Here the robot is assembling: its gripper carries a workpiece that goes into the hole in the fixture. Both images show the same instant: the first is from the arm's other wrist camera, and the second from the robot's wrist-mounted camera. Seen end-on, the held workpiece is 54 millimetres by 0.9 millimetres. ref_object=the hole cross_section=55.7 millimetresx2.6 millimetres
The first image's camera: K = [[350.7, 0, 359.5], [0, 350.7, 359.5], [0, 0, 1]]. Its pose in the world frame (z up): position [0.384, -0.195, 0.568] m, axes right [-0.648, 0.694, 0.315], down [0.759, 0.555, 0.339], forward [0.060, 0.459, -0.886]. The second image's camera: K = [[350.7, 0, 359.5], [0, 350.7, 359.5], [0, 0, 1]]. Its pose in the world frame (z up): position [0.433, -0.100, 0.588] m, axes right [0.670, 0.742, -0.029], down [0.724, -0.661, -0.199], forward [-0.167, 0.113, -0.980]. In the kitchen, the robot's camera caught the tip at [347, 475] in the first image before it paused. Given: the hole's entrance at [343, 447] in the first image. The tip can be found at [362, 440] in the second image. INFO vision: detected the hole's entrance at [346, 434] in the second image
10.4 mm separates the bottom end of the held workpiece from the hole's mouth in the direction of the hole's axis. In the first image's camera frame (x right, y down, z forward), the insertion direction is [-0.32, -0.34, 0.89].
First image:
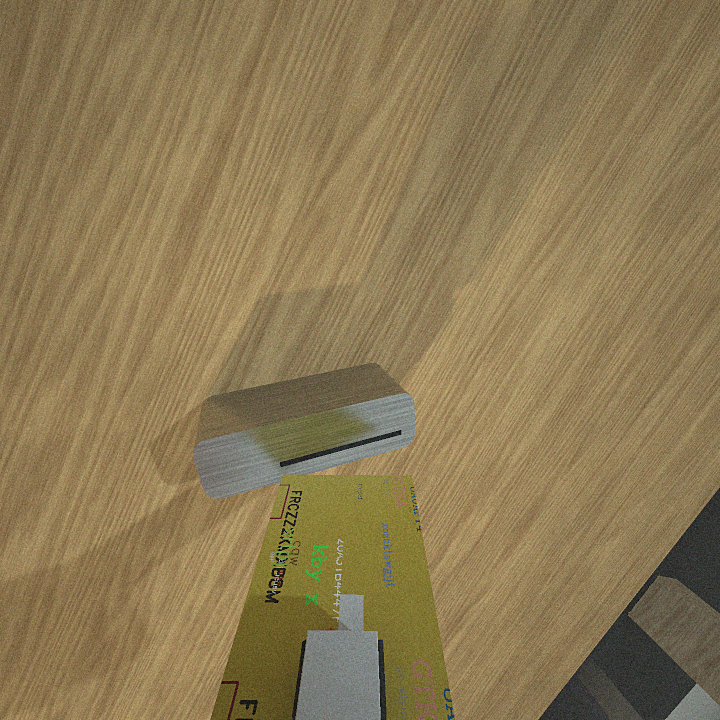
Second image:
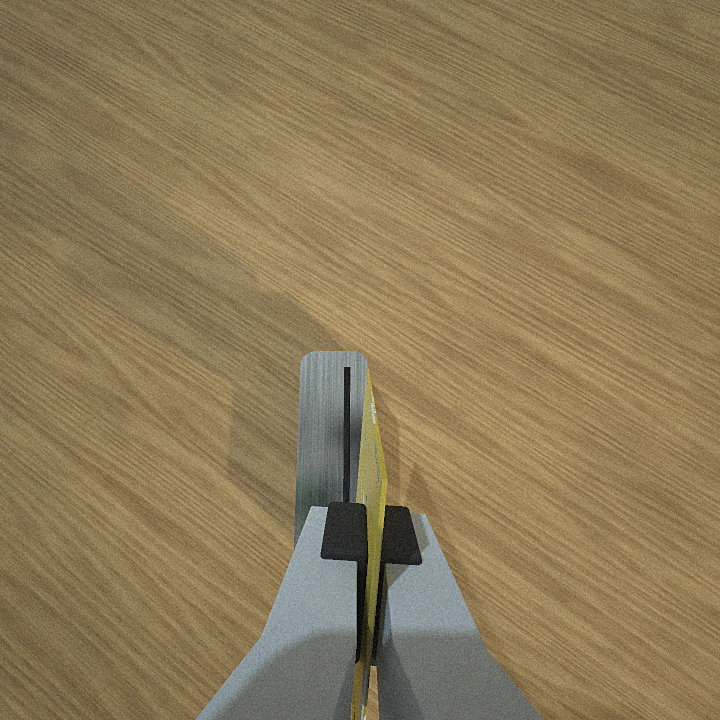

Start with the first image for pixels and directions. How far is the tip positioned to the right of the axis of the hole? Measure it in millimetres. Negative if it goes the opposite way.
-3.6
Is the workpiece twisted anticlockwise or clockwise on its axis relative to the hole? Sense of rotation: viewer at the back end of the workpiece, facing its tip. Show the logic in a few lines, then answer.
Across its tip, its midline runs from [286, 475] to [408, 476]
Matched to the hole, that would run from [286, 478] to [408, 472]
So it's rolled about 5° clockwise
=> clockwise
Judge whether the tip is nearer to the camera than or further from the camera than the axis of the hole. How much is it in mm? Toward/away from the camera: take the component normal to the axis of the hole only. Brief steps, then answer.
Tip at [347, 475], hole at [343, 447]
Gap along the axis ≈ 10.4 mm
Pushed straight in, it lands at [340, 460]
Its miss has a component of 10.3 px further from the camera
Scale that way ≈ 1.81 px/mm
Offset = 10.3 / 1.81 = 5.7 mm
=> further, 5.7 mm
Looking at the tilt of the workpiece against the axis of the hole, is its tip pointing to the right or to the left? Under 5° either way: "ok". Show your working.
Tip at [347, 475]
50 mm back along its center line: [340, 598]
If it were straight, that would be at [395, 583]
The difference has a component of 57.3 px to the left
At about 3.55 px/mm, that's 57.3 / 3.55 = 16.1 mm
Its back end leans asin(16.1 / 50) = 19° that way, so its tip points to the right
=> right
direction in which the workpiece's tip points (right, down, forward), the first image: [0.01, -0.41, 0.91]
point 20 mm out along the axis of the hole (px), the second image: [343, 434]
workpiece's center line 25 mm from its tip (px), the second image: [362, 469]
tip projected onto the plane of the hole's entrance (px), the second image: [362, 439]
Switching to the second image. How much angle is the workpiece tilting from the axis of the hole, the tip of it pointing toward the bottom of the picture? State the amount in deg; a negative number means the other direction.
-19
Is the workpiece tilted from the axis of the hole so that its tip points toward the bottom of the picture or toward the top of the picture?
up
